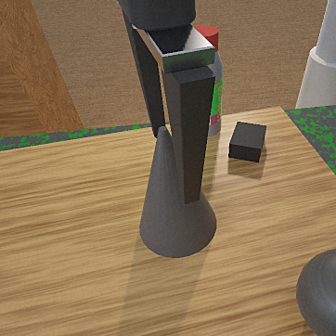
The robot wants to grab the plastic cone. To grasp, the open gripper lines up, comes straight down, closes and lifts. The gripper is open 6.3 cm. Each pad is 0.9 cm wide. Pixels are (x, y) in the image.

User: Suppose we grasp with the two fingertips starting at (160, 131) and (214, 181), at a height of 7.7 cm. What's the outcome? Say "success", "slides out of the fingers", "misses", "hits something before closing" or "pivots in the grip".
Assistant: slides out of the fingers
